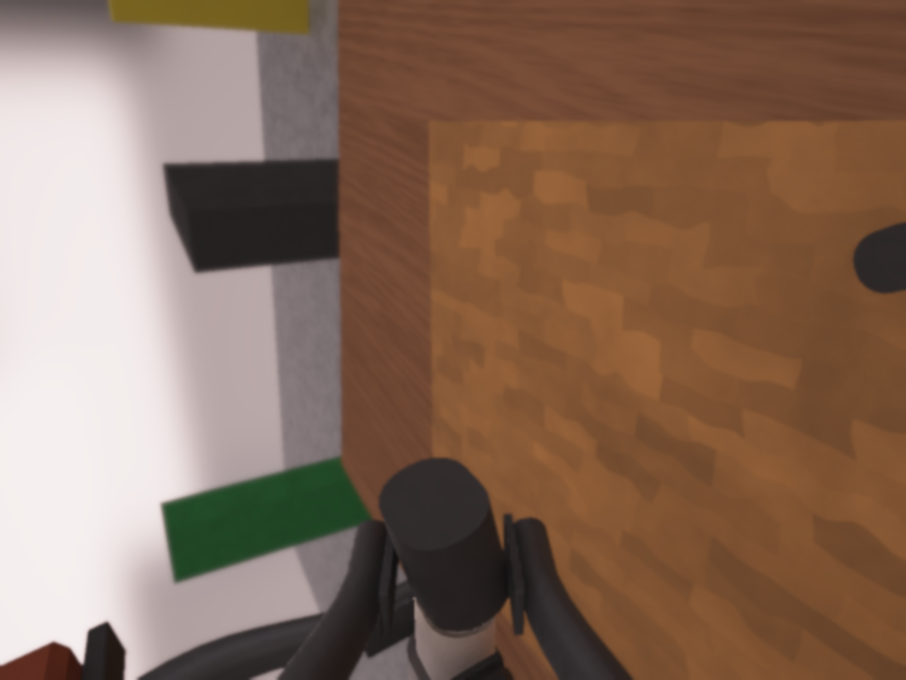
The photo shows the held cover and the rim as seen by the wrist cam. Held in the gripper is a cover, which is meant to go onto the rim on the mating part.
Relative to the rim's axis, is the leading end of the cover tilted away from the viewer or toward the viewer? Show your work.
If it were straight, the cover would be seen about 50° from end-on
It's seen about 38° from end-on
Its rear end leans 50 - 38 = 12° toward the viewer, so its leading end points away from the viewer
=> away
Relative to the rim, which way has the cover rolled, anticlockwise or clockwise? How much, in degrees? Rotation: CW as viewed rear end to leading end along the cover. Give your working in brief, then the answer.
Across its leading end, its midline runs from (419,605) to (496,556)
Matched to the rim, that would run from (418,603) to (497,558)
So it's rolled about 3° anticlockwise
=> anticlockwise, 3°
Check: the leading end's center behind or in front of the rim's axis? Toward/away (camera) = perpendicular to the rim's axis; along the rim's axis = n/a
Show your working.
Leading end at (458,580), rim at (454,602)
Gap along the axis ≈ 8.8 mm
Pushed straight on, it lands at (459,611)
Its miss has a component of 9.1 px toward the viewer
Scale that way ≈ 3.1 px/mm
Offset = 9.1 / 3.1 = 2.9 mm
=> in front
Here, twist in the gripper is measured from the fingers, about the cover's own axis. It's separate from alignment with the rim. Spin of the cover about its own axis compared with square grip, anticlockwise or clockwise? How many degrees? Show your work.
Across its leading end, its midline runs from (419,605) to (496,556)
Square in the fingers, that would run from (415,587) to (503,573)
So it's rolled about 29° anticlockwise
=> anticlockwise, 29°
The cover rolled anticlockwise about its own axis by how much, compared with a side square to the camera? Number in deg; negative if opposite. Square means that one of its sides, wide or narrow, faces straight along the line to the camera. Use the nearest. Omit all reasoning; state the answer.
15
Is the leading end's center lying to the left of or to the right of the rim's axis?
right
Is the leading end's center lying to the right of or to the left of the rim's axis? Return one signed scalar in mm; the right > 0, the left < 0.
1.1
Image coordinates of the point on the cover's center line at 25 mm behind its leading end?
(434,504)
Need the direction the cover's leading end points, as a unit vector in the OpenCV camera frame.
[0.21, 0.83, 0.51]
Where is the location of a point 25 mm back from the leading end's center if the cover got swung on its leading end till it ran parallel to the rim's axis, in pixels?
(458,485)
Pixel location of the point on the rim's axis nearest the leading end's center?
(453,571)
